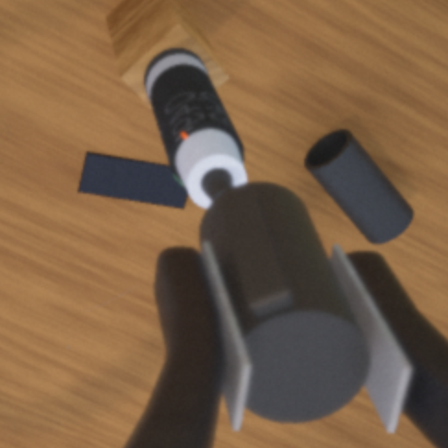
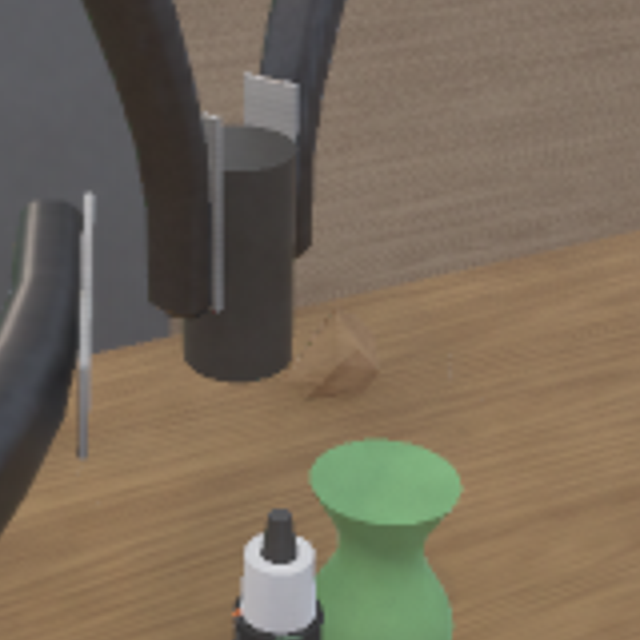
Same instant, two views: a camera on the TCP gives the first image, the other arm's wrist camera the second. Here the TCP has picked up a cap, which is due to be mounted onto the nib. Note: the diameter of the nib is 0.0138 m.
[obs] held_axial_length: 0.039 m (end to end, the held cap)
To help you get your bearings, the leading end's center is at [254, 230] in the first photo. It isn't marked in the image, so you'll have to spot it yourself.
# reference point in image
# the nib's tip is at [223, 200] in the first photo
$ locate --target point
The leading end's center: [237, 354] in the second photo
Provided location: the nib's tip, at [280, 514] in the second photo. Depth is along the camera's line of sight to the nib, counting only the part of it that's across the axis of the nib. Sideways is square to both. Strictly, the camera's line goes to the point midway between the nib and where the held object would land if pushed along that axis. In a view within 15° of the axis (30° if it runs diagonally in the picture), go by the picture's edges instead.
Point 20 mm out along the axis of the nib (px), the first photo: [242, 247]
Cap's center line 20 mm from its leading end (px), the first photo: [274, 294]
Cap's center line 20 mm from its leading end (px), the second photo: [237, 251]
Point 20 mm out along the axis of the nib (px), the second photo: [282, 418]
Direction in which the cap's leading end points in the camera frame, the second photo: [0.03, 0.89, 0.45]
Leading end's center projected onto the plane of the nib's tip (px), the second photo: [237, 500]
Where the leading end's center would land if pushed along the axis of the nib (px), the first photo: [223, 160]
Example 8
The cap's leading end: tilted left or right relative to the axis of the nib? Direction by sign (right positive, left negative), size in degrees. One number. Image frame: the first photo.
3
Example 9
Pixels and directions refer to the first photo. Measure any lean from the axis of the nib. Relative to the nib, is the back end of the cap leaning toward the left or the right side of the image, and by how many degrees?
Toward the left side, 3 degrees
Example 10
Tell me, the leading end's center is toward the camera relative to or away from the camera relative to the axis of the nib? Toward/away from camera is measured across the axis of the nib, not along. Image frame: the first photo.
Toward
